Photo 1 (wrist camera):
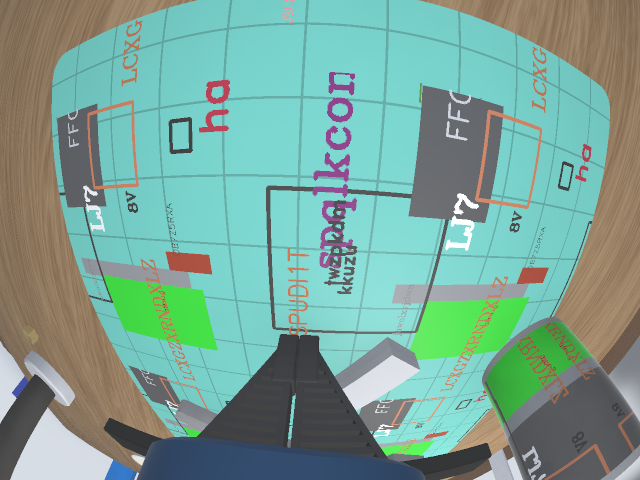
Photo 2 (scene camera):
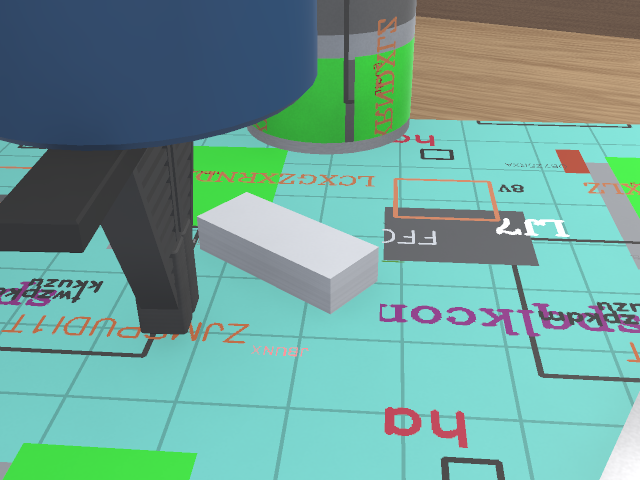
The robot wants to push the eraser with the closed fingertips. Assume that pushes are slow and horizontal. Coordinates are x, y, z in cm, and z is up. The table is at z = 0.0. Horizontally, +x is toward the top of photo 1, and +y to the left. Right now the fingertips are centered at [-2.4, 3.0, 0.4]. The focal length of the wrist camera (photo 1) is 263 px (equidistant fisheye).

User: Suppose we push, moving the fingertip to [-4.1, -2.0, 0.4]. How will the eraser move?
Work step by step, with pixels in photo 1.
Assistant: The push goes from [299, 343] to [398, 363].
In photo 1, it goes mostly right.
The center of mass is at [364, 381].
The push's line passes above the center of mass.
Pushing right, above the center of mass, turns it clockwise.
Answer: It slides, and turns clockwise by about 40° (seen from above).
